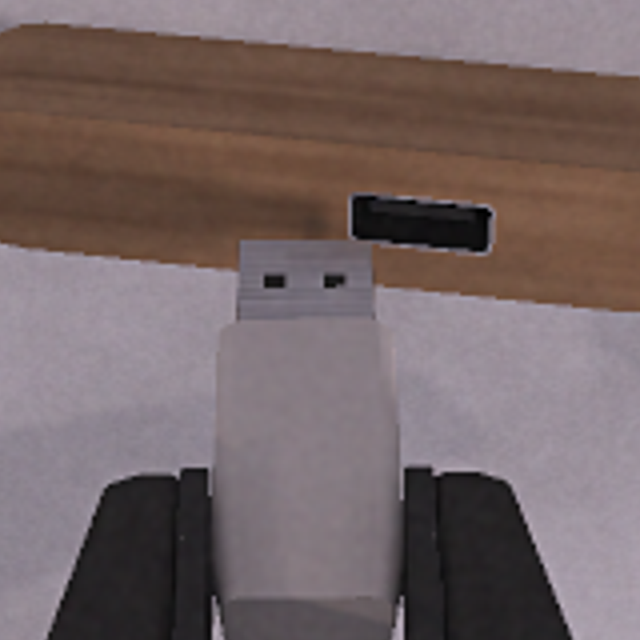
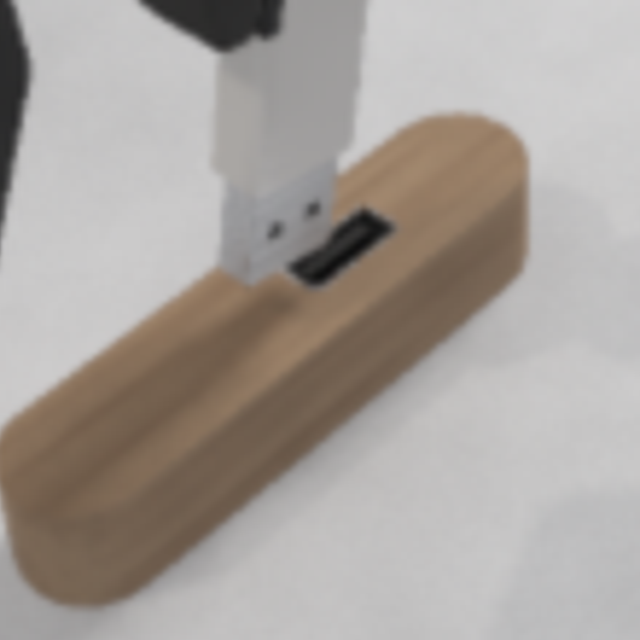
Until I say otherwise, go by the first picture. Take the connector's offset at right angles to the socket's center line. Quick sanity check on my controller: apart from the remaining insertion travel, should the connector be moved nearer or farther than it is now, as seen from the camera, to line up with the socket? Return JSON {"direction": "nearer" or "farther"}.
{"direction": "nearer"}

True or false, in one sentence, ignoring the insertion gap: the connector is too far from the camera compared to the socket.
True, it is too far from the camera.

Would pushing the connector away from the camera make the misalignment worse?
Yes

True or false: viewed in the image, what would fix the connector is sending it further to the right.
True

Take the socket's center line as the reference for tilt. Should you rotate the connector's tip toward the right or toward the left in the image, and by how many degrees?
Toward the right, 10°

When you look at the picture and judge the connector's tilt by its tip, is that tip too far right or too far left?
The tip is too far left.
